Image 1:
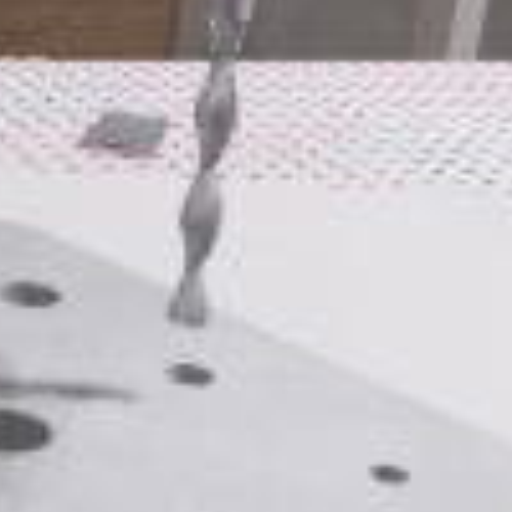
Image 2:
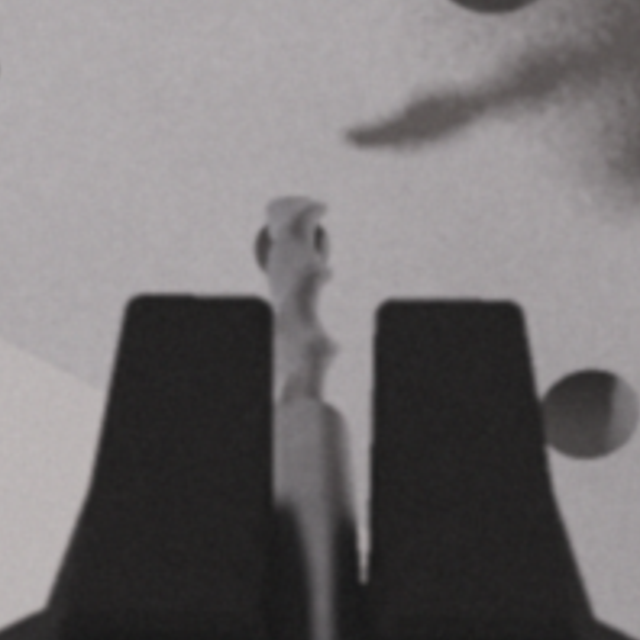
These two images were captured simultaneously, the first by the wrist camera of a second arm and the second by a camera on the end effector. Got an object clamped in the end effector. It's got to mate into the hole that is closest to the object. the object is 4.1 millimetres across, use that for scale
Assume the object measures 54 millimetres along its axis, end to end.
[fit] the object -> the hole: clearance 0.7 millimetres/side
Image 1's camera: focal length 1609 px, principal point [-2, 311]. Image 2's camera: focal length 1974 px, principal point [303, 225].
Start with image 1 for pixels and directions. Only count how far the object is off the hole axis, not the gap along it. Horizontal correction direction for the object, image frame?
right

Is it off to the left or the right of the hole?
left

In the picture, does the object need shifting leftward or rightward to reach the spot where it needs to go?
It needs shifting rightward.

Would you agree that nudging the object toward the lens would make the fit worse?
Yes

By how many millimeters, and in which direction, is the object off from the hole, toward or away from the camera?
6.3 mm toward the camera
